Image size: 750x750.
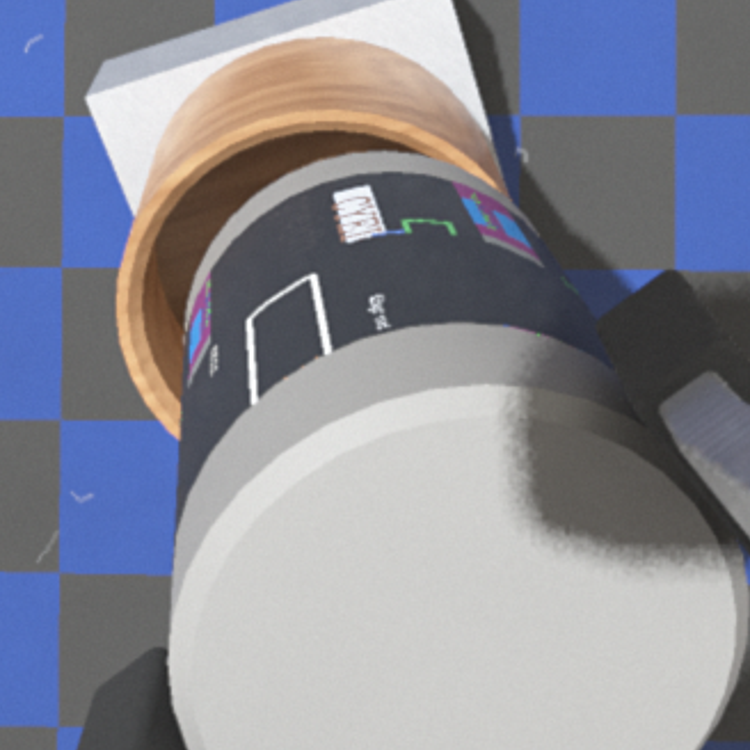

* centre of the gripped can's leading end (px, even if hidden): [375, 329]
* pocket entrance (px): [329, 313]
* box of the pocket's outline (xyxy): [140, 134, 513, 474]
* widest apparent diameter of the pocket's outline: 373 px
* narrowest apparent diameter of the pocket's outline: 338 px
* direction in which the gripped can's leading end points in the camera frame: [-0.13, -0.34, 0.93]
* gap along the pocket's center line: 17 mm
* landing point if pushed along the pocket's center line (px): [369, 283]
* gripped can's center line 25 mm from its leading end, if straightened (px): [385, 412]
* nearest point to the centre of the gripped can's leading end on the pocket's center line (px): [332, 360]

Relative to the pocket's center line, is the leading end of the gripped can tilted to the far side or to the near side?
far side

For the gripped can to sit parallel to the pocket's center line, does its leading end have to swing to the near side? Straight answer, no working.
yes

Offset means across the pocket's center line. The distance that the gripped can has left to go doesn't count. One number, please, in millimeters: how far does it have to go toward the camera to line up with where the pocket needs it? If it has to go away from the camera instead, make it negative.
-4 mm

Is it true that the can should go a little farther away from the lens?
Yes

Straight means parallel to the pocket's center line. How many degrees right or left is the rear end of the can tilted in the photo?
3° right.

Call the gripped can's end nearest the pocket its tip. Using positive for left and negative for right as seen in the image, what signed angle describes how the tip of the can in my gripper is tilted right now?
3°
